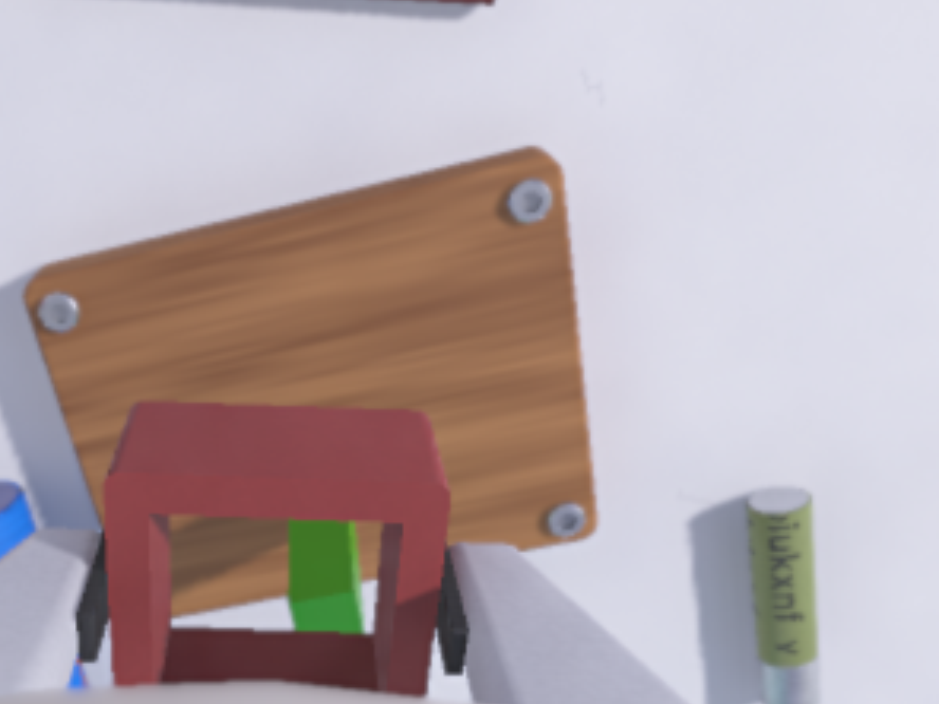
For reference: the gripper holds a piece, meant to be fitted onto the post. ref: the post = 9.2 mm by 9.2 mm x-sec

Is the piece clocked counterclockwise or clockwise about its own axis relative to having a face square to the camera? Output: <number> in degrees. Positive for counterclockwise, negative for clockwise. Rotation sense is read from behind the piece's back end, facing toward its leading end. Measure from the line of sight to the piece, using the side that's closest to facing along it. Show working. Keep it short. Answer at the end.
Across its leading end, its midline runs from [133, 534] to [417, 544]
Square to the camera, that would run from [133, 534] to [417, 544]
So it's rolled about 0°
Final answer: 0
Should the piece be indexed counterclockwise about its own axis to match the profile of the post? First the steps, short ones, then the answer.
Across its leading end, its midline runs from [133, 534] to [417, 544]
Matched to the post, that would run from [139, 566] to [415, 511]
So it's rolled about 15° clockwise
Final answer: Yes
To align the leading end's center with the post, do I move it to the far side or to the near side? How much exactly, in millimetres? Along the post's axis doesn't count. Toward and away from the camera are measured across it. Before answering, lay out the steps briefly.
Leading end at [275, 539], post at [327, 626]
Gap along the axis ≈ 38.4 mm
Pushed straight on, it lands at [280, 397]
Its miss has a component of 229.2 px to the near side
Scale that way ≈ 7.01 px/mm
Offset = 229.2 / 7.01 = 32.7 mm
Final answer: 32.7 mm to the far side
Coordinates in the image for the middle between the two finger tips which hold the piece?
[274, 554]
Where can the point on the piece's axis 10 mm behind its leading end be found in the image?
[273, 592]
